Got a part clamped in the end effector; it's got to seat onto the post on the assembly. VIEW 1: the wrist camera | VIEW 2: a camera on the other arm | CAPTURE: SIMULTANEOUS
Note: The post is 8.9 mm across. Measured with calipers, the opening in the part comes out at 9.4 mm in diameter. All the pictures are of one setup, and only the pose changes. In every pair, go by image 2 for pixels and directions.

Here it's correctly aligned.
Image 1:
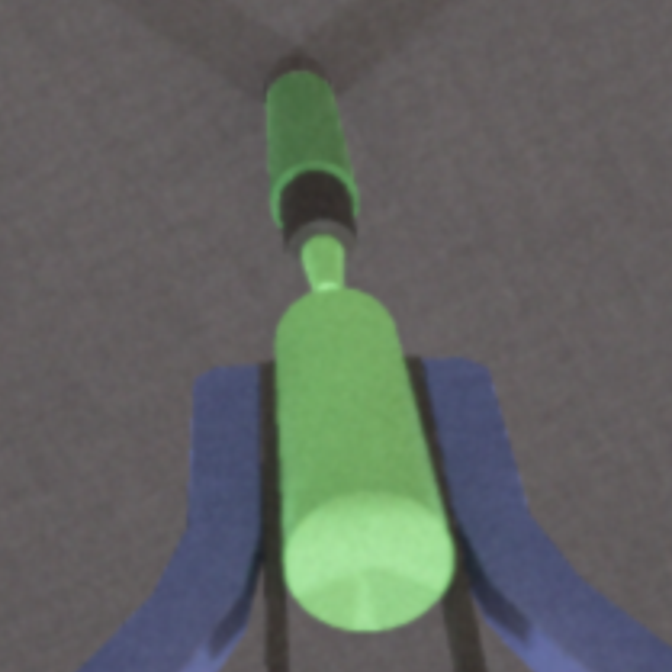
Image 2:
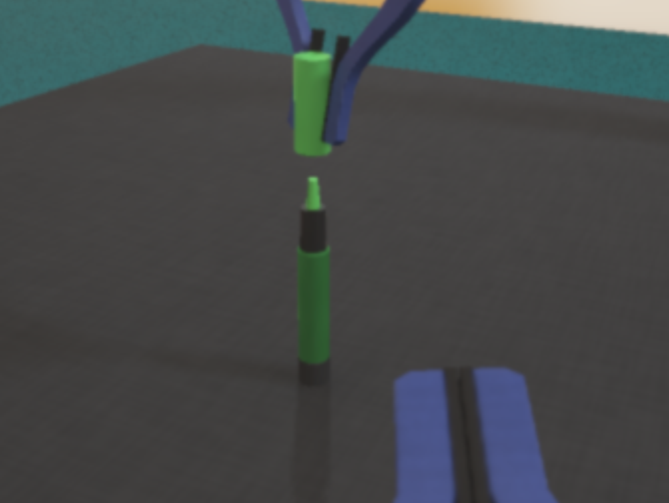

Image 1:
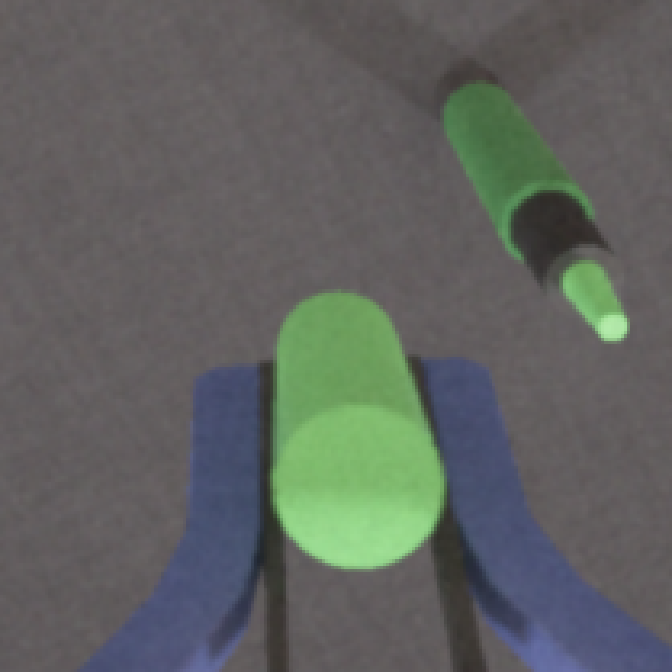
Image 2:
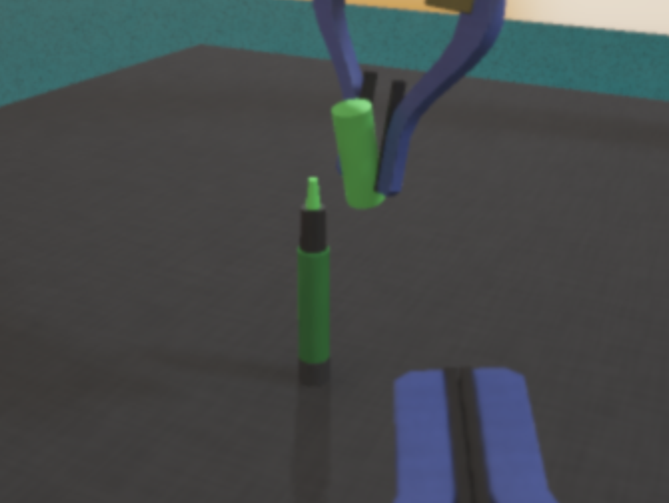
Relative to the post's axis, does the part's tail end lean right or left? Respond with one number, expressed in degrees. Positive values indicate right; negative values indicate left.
-9

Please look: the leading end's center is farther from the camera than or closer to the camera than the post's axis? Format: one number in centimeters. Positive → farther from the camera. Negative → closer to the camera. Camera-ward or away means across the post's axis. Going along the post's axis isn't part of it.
-2.03

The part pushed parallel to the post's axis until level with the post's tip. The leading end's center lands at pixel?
[365, 203]

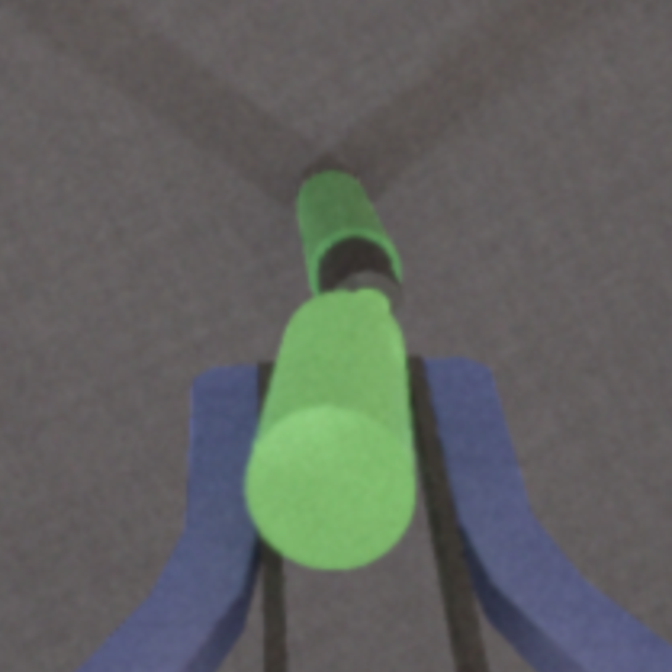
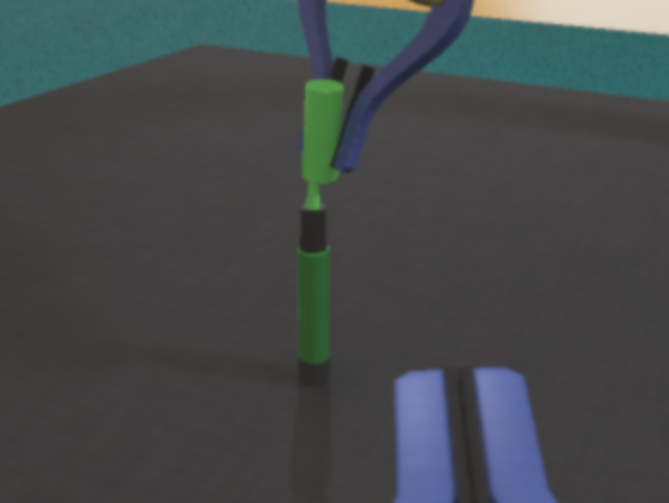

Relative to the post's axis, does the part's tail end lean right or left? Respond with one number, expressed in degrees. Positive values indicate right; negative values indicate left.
3

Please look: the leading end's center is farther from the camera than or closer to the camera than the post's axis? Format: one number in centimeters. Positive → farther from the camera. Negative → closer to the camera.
-0.26

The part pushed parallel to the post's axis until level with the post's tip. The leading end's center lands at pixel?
[320, 181]

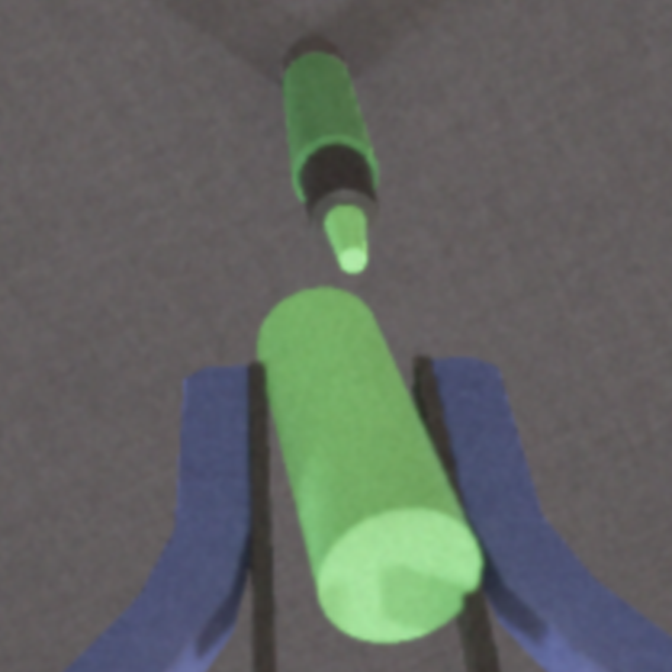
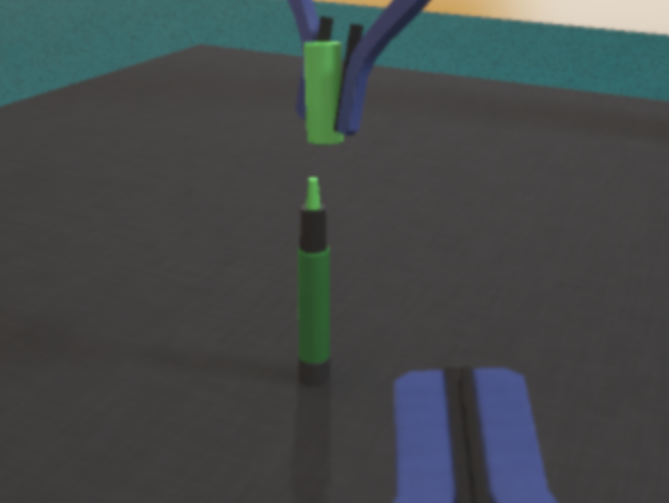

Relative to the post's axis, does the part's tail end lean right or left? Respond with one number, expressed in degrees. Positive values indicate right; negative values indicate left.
-2

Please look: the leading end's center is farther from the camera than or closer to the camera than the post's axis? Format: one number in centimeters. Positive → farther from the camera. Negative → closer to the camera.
-0.26

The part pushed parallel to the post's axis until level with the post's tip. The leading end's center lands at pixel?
[325, 182]

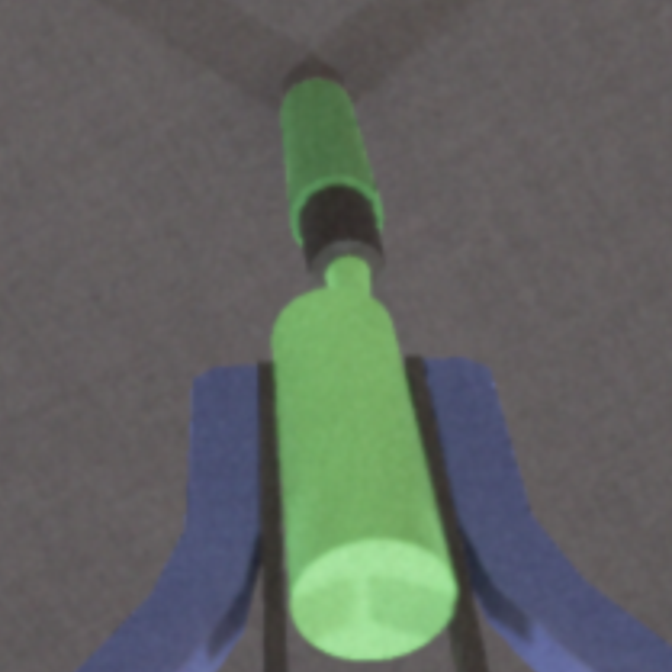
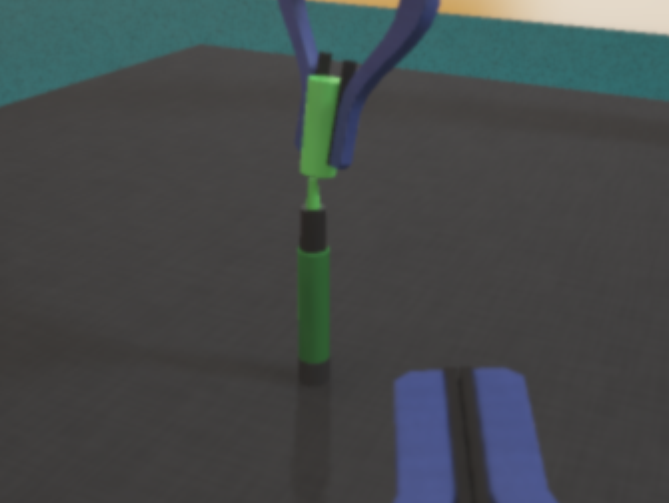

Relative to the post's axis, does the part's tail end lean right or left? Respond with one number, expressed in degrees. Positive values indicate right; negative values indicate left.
5

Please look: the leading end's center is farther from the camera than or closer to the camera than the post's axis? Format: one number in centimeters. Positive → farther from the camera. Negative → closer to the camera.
-0.19

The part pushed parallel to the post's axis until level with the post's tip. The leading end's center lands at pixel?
[317, 181]
